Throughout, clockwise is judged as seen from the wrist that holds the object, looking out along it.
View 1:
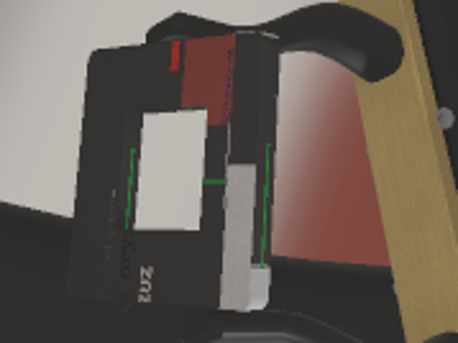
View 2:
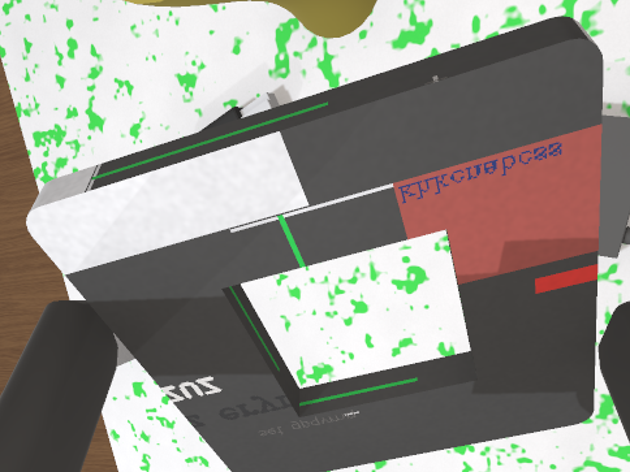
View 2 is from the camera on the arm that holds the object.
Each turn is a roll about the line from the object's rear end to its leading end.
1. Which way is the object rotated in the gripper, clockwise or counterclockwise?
Counterclockwise
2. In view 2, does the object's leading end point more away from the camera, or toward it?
Away
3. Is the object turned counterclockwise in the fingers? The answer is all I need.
Yes
